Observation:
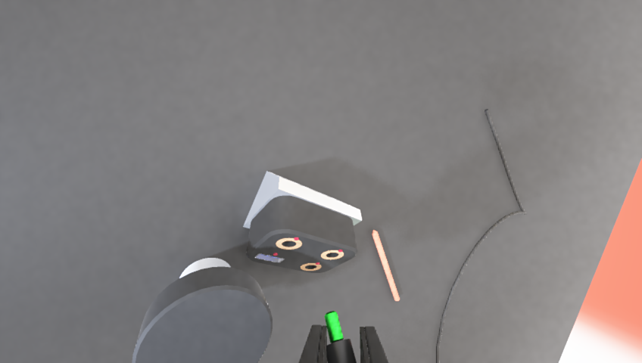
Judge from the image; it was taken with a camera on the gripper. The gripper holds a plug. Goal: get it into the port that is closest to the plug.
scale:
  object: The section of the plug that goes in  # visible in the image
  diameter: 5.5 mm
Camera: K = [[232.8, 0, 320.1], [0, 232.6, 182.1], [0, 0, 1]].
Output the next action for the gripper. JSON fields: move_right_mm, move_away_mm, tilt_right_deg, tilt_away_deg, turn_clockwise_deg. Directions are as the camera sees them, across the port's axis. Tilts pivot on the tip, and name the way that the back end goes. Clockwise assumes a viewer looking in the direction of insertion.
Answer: {"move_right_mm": 3.0, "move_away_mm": -2.4, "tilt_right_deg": -10, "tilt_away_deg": 0, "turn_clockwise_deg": 0}
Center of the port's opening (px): (332, 255)
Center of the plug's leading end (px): (330, 312)
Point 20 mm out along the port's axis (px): (336, 300)
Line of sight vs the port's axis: 68°
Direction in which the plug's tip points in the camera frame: [-0.23, -0.73, 0.64]
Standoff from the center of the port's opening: 24.0 mm
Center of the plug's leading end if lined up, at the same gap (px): (337, 310)
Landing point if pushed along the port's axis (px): (326, 257)
